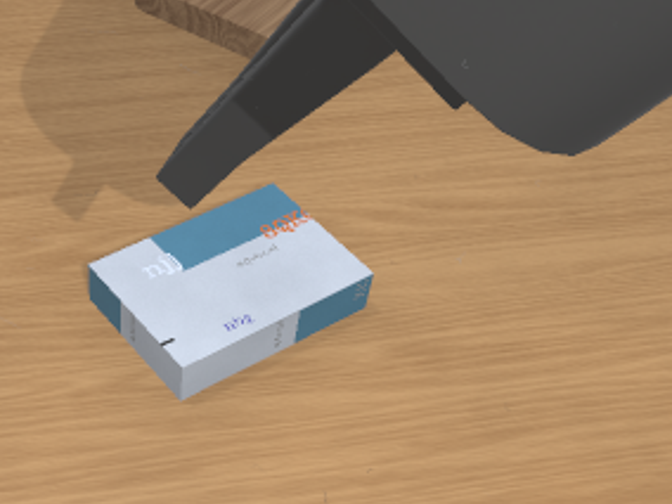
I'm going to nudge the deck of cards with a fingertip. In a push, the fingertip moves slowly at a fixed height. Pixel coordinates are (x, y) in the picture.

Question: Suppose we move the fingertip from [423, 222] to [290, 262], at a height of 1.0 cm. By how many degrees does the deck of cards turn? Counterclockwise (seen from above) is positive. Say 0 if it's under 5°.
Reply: 0
